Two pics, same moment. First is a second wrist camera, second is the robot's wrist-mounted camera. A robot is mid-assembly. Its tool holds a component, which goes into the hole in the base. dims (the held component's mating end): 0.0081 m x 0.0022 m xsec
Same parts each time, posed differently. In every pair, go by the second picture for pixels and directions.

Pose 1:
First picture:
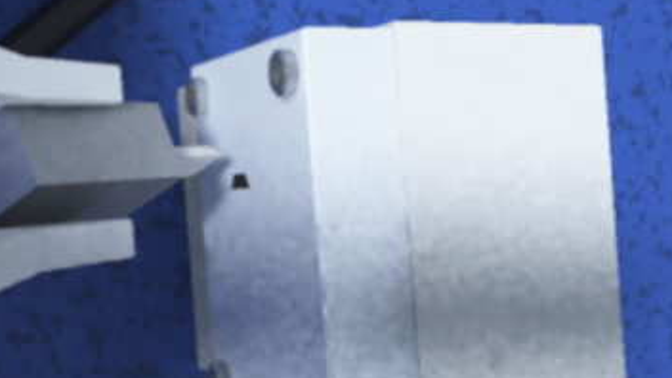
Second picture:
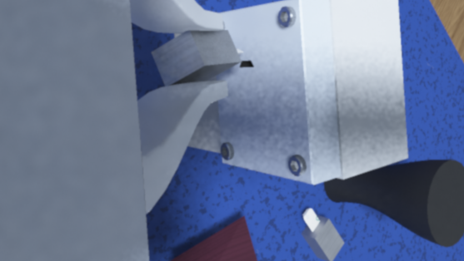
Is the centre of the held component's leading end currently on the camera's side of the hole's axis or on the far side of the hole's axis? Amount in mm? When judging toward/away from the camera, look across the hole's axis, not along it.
0 mm
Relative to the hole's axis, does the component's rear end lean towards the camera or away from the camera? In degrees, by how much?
towards, 25 deg
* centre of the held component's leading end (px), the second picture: (234, 54)
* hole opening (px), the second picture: (246, 63)
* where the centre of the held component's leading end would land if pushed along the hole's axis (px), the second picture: (245, 53)
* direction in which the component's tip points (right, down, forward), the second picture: [0.46, -0.05, 0.89]

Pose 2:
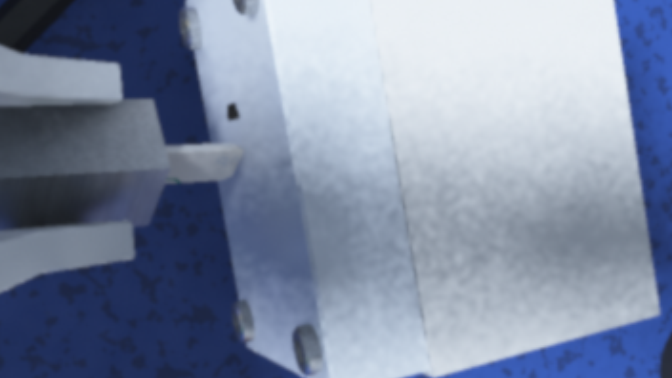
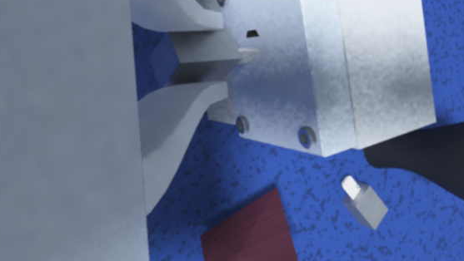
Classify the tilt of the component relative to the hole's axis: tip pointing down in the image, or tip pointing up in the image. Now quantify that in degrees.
down, 5 deg
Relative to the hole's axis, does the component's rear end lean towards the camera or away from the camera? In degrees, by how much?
towards, 7 deg
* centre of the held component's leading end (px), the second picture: (253, 54)
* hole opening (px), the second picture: (252, 33)
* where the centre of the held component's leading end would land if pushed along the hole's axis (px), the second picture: (255, 53)
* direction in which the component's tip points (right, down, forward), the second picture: [0.78, -0.07, 0.62]

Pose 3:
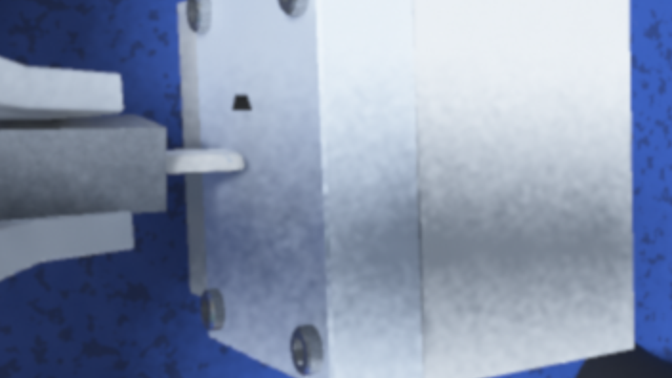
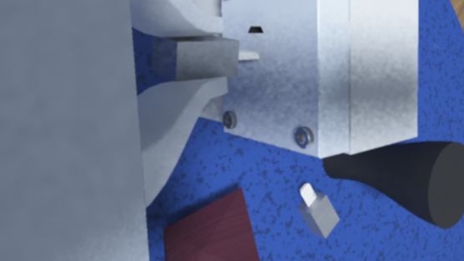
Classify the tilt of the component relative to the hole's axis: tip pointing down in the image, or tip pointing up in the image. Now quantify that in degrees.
down, 1 deg
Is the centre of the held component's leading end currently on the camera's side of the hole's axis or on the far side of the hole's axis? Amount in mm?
0 mm
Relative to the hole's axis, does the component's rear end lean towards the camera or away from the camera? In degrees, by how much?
0 deg
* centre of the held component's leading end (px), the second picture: (253, 54)
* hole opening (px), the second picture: (255, 29)
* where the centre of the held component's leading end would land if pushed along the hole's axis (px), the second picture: (256, 53)
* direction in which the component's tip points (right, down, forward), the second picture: [0.79, -0.05, 0.62]

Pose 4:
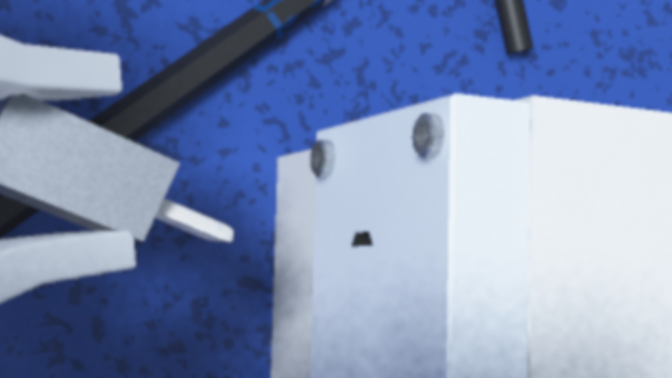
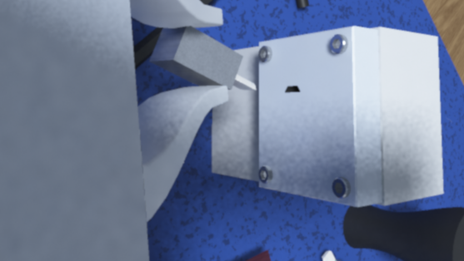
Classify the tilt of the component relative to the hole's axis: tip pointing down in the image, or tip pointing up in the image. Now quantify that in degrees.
down, 21 deg
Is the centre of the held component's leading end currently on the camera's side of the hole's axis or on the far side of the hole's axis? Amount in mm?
camera's side, 4 mm
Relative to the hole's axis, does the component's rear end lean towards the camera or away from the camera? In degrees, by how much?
0 deg
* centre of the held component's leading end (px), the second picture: (250, 87)
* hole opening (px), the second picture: (292, 89)
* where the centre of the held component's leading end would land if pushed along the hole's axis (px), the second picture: (300, 89)
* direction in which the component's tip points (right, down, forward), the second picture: [0.72, 0.42, 0.55]
